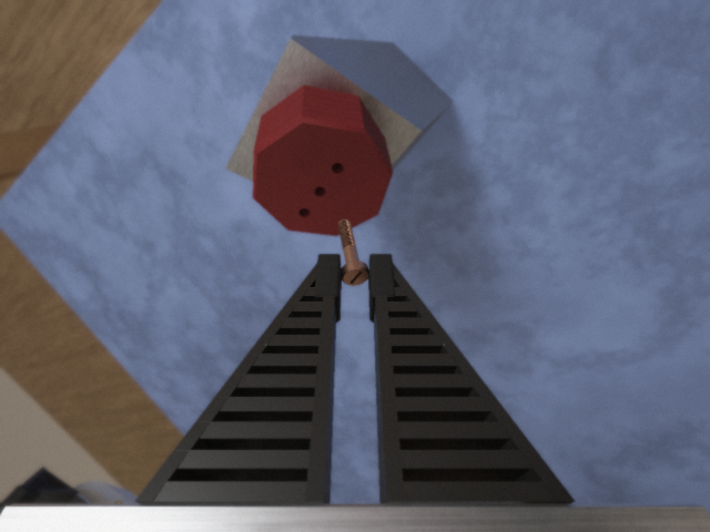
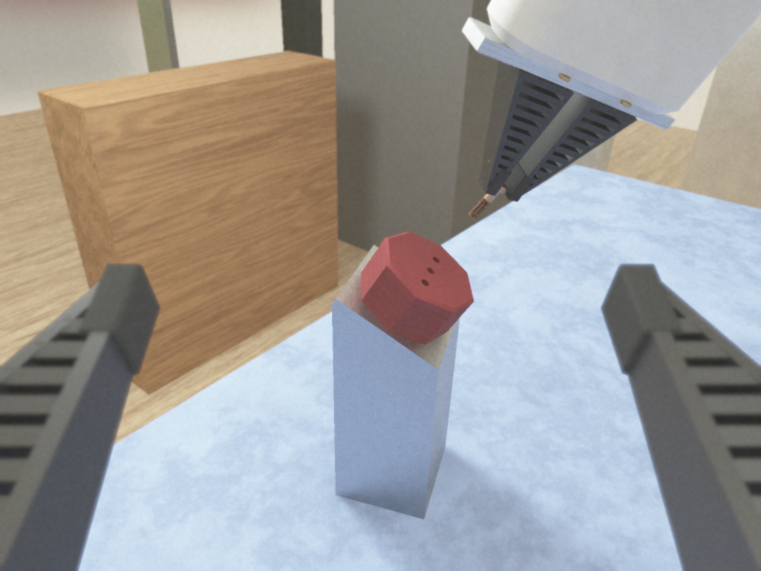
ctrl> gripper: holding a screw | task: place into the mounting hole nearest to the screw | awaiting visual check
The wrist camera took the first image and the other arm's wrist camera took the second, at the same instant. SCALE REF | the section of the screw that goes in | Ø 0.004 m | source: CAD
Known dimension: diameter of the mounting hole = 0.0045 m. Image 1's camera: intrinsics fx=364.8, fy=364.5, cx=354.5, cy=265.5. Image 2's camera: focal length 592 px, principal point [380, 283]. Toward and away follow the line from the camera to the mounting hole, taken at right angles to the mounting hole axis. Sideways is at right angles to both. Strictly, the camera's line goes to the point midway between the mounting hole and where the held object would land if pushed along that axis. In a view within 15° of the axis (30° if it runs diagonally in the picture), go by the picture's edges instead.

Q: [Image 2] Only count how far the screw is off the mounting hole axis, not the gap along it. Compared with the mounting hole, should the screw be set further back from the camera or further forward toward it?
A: Further forward
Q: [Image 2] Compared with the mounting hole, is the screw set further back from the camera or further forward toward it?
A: Further back
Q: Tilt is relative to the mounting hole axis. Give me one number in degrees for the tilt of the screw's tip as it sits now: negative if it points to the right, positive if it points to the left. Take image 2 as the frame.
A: +5°
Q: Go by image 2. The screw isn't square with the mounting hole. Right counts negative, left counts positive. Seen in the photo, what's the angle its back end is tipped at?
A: -5°
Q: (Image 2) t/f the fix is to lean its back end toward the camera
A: true
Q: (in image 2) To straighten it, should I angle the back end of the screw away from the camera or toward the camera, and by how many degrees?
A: Toward the camera, 3 degrees
